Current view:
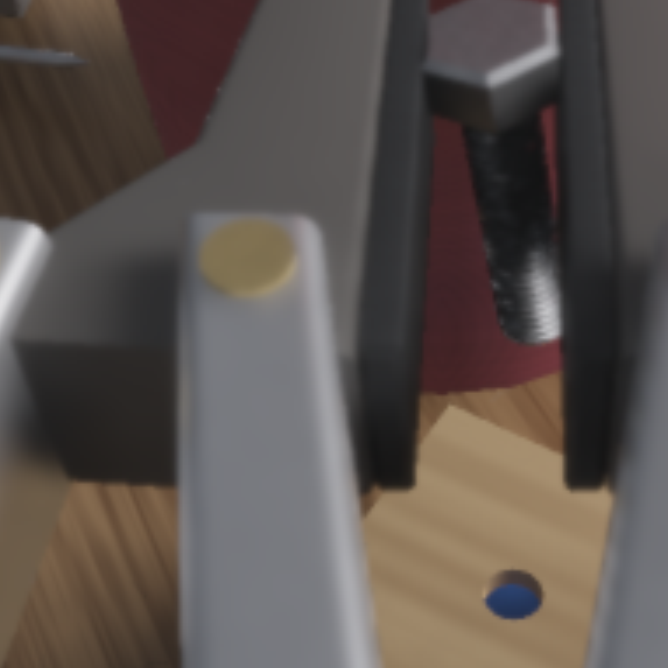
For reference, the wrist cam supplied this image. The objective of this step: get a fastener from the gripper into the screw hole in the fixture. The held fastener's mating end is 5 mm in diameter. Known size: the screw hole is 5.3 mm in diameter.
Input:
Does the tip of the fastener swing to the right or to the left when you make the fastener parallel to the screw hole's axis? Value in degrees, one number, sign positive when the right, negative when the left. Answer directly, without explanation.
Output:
-8.9

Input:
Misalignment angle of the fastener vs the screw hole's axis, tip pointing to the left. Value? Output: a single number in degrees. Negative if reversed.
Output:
-8.9
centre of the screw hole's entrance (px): [513, 594]
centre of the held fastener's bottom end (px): [533, 320]
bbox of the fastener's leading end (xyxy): [499, 293, 568, 347]
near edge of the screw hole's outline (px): [511, 619]
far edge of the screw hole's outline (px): [515, 569]
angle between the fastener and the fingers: 92.1°
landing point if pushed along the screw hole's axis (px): [512, 594]
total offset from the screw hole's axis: 0 mm
